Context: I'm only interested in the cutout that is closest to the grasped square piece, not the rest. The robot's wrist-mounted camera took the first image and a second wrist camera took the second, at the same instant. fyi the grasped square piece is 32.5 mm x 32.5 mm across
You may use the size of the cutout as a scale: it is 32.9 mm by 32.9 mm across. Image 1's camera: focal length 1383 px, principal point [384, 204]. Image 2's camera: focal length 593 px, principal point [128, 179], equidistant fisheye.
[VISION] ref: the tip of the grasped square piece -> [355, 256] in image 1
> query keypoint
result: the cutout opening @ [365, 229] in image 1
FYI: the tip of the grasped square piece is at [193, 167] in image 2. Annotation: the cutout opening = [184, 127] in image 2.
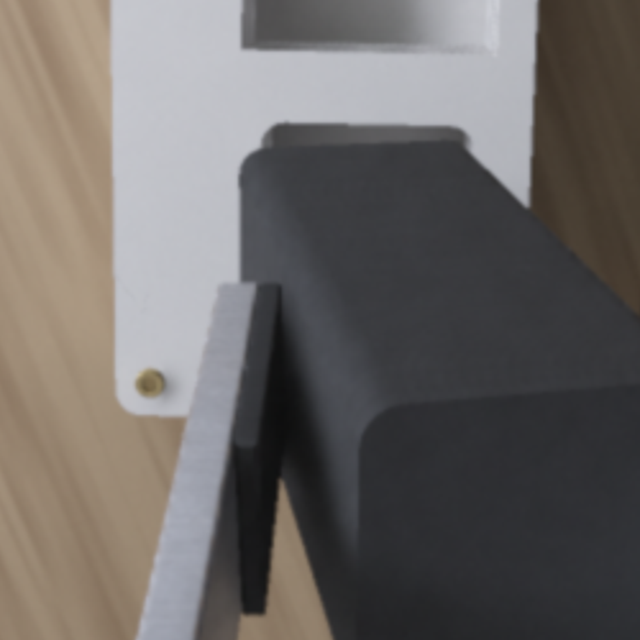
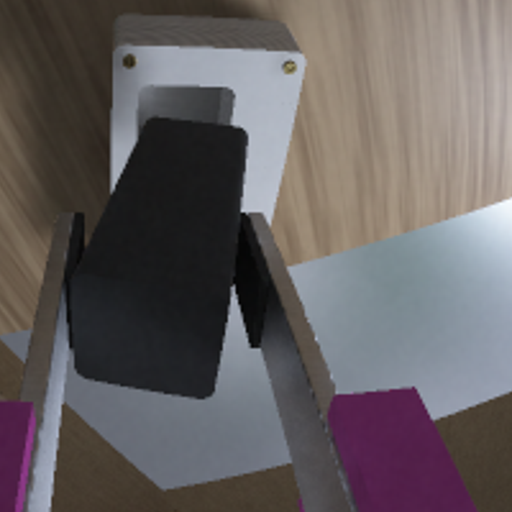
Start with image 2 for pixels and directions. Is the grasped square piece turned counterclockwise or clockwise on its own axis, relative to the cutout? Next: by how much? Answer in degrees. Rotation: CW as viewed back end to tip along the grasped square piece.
1° counterclockwise
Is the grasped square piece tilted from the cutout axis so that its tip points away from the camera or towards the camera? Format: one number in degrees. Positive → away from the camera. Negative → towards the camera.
10
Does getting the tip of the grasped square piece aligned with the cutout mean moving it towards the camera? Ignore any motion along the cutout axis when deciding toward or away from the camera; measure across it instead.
Yes
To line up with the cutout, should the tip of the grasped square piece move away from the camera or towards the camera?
Towards
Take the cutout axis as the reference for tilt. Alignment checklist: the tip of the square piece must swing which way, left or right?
left
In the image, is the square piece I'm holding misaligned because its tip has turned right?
Yes
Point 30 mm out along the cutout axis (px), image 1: [363, 272]
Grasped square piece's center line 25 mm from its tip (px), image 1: [397, 325]
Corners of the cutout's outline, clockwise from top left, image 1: [260, 121], [475, 126], [467, 333], [258, 329]
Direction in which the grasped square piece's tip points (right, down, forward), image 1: [-0.22, -0.31, 0.92]
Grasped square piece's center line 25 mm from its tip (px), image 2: [182, 209]
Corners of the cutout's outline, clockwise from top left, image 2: [138, 84], [236, 87], [225, 165], [135, 164]
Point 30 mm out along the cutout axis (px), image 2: [191, 180]
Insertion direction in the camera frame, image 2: [0.00, -0.62, 0.78]
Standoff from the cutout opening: 22 mm
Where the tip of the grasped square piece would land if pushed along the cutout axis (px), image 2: [187, 128]
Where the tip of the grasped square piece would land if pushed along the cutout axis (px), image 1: [358, 225]
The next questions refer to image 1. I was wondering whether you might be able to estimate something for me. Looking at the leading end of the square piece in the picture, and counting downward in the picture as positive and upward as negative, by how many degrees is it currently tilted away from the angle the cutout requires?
-8°
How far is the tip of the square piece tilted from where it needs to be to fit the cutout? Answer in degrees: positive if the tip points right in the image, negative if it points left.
-13°
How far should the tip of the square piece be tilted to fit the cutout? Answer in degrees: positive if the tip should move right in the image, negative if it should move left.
+13°
